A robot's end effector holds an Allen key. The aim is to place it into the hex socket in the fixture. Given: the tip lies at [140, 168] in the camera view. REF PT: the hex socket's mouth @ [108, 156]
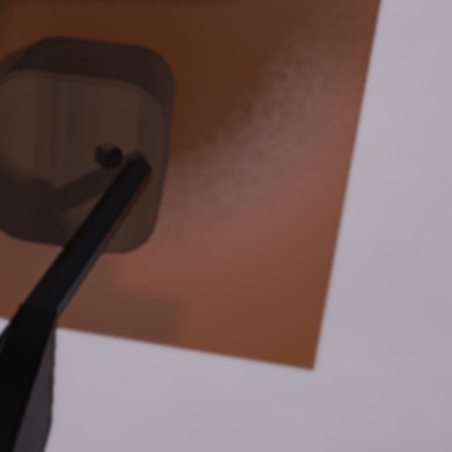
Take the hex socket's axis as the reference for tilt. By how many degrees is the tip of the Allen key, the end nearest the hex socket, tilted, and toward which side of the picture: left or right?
13° to the right
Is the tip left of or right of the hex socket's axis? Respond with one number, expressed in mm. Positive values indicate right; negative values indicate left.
5
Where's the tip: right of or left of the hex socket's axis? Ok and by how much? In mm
5 mm right
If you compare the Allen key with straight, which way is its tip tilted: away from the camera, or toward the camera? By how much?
Toward the camera, 16 degrees
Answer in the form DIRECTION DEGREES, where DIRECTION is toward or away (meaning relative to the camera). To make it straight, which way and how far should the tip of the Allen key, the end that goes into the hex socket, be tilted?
away 16
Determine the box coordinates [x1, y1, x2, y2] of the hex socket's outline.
[94, 142, 122, 169]
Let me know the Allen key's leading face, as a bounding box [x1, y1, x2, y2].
[128, 157, 153, 180]
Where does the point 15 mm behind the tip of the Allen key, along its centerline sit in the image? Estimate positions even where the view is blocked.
[94, 234]
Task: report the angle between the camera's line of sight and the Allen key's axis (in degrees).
44
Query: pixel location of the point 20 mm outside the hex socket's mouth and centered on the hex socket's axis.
[82, 224]
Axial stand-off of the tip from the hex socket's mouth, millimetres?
3 mm
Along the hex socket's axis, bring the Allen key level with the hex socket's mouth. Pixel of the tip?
[143, 160]
